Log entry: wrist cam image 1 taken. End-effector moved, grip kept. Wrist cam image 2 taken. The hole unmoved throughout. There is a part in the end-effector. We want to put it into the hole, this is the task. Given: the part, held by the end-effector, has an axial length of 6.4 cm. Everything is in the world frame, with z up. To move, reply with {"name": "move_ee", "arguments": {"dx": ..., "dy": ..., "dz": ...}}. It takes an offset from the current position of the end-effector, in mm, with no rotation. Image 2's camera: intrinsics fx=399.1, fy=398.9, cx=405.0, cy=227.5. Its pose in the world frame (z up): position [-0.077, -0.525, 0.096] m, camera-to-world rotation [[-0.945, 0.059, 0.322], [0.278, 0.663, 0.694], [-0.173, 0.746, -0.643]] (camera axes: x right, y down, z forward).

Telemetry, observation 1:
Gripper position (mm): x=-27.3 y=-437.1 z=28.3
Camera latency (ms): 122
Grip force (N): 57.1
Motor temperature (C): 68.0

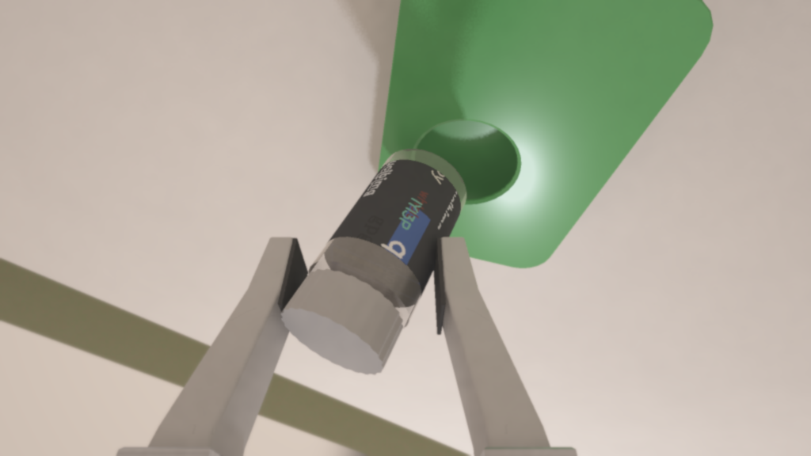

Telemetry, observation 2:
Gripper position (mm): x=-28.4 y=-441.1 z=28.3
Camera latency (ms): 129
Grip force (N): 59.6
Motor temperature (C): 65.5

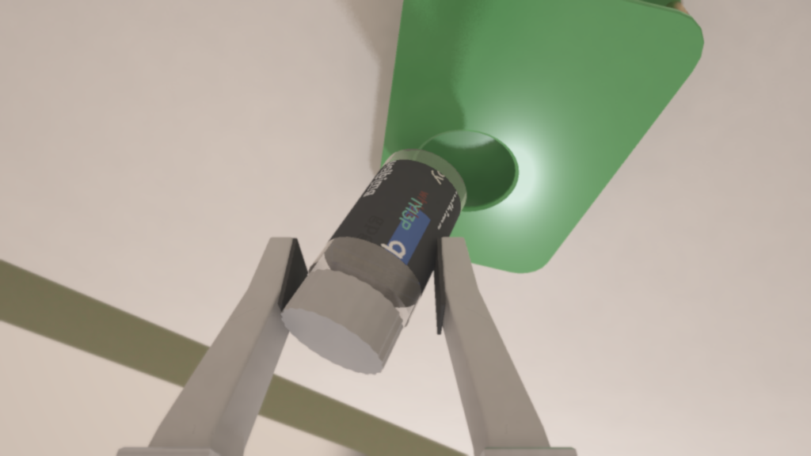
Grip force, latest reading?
59.6 N
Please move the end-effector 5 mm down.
{"name": "move_ee", "arguments": {"dx": 0.0, "dy": 0.0, "dz": -5.0}}
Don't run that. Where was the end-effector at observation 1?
x=-27.3 y=-437.1 z=28.3
